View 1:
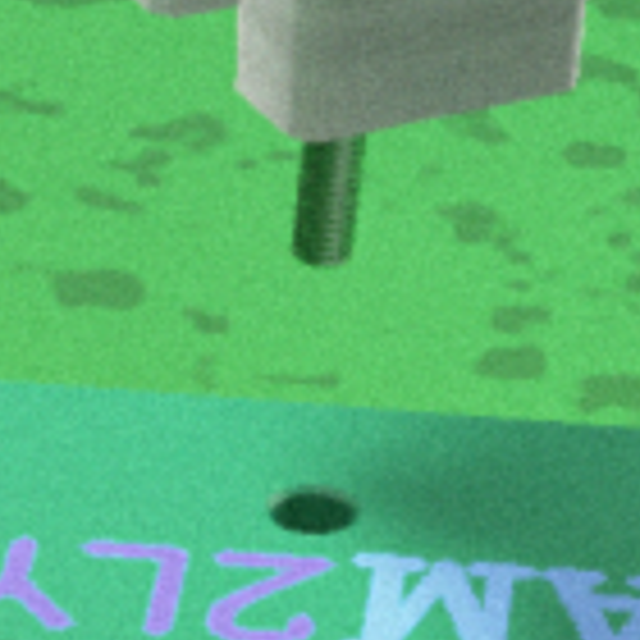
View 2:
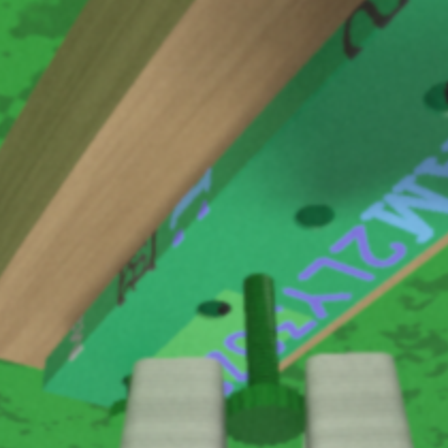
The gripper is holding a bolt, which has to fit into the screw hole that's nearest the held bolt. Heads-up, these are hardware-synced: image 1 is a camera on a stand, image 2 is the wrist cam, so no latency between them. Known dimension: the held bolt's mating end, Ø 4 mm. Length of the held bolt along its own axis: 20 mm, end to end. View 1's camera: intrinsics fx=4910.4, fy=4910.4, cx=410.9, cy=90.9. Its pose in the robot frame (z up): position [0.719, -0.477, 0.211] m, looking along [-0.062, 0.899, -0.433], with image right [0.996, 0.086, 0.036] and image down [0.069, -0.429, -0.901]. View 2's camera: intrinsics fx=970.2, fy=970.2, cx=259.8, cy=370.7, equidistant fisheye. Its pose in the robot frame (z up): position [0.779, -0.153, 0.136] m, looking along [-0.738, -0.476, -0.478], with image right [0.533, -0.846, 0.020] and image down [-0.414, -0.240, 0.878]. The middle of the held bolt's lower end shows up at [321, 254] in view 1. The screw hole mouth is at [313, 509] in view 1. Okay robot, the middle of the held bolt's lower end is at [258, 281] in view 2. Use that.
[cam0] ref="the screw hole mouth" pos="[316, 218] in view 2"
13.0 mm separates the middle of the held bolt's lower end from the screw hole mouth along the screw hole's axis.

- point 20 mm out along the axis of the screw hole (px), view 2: [324, 346]

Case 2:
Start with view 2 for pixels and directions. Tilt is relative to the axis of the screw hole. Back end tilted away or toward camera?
toward

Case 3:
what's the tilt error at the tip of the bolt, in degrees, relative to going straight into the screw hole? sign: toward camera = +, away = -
-4°
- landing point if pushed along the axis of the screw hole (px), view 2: [256, 199]

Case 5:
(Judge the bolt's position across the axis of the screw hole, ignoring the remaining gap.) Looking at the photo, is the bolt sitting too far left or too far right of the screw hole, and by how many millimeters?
Too far left, 7.8 mm

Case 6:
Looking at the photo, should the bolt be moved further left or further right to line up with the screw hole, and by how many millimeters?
Further right, 7.8 mm
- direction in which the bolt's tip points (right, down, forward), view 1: [-0.11, 0.90, 0.42]

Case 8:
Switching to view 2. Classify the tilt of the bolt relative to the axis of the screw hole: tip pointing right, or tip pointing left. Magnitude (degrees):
left, 1 degree

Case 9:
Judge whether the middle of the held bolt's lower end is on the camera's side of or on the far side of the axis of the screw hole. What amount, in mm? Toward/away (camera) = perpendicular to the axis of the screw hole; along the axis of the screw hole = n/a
camera's side, 4.5 mm

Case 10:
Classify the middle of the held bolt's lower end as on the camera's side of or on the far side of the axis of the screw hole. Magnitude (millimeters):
camera's side, 4.5 mm
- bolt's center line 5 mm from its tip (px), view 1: [329, 183]
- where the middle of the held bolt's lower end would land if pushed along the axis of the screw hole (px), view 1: [315, 436]
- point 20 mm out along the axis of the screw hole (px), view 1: [322, 221]
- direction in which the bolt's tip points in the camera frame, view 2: [-0.04, -0.84, 0.54]
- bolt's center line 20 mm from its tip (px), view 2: [265, 422]
